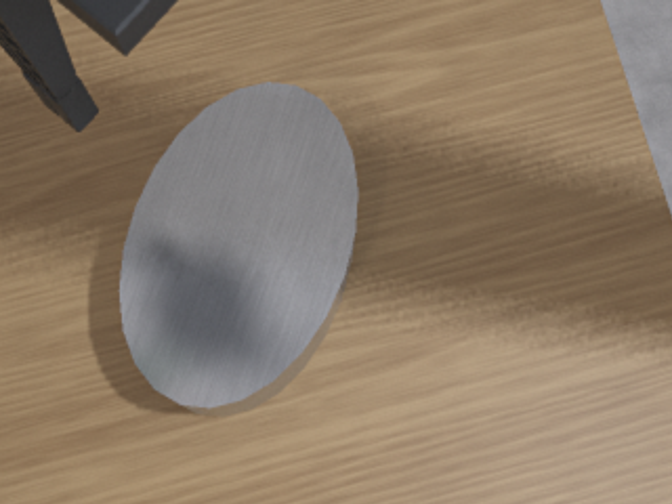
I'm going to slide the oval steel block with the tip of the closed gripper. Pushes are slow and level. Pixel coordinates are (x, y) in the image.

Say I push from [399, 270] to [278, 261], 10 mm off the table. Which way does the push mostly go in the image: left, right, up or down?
left

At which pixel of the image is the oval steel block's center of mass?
[244, 256]

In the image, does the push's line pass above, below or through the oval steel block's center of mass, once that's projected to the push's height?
Through it

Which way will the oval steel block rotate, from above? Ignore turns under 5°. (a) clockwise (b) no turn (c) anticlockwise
b
